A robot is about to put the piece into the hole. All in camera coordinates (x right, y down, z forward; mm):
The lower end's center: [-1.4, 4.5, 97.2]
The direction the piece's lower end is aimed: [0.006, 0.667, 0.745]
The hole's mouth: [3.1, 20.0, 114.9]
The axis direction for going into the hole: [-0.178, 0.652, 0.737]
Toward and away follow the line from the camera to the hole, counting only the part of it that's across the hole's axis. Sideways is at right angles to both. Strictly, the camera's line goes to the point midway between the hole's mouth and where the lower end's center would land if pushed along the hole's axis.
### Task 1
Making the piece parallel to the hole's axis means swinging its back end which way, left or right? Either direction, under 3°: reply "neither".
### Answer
Right

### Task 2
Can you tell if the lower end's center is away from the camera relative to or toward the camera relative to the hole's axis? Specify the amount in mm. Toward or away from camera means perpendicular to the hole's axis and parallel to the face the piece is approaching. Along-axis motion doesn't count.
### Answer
Toward, 2.3 mm

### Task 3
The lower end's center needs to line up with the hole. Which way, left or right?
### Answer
Right
